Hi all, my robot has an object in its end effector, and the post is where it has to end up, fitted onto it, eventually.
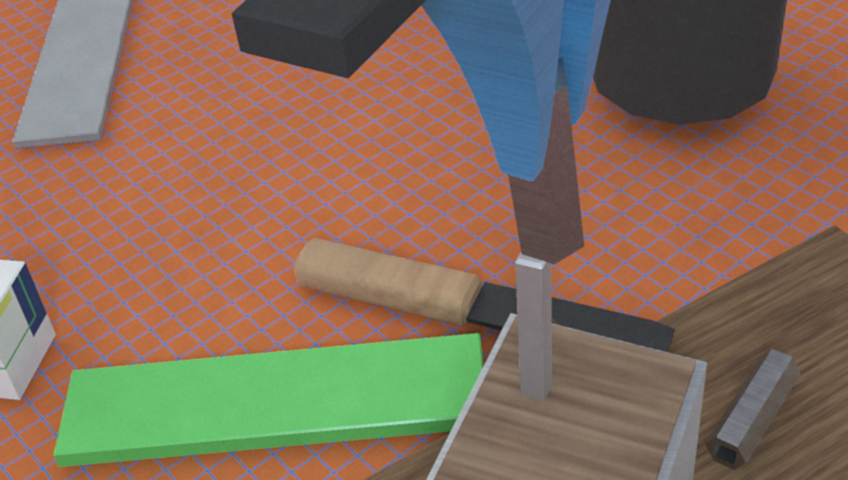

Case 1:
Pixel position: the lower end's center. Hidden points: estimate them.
(551, 237)

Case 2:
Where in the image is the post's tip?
(533, 254)

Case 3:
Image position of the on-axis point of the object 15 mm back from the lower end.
(544, 185)

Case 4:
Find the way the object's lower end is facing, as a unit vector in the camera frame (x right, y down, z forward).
[0.16, 0.64, 0.75]

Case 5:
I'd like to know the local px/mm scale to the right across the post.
4.6

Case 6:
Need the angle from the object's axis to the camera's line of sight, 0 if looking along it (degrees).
39.9°

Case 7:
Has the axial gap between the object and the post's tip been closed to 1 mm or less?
no

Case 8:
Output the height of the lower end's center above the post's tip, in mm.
24.9 mm

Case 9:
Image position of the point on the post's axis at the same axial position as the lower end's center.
(531, 166)

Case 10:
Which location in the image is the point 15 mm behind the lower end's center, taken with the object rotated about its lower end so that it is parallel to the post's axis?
(550, 177)

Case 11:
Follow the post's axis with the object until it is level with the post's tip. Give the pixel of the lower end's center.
(552, 326)

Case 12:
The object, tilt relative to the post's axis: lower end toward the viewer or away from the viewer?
away

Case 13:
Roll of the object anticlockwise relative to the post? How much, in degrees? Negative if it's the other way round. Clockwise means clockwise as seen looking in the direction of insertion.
-6.3

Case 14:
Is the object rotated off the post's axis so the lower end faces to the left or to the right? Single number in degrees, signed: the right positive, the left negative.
4.8

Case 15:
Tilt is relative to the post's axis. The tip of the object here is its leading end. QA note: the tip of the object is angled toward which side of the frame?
Right

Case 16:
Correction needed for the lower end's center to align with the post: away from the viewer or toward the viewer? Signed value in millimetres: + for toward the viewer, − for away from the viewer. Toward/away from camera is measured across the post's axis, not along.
-21.9

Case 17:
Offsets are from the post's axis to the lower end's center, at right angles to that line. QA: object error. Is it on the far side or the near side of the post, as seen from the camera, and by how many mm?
Near side, 21.9 mm

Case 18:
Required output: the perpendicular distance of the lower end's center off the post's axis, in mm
22.2 mm
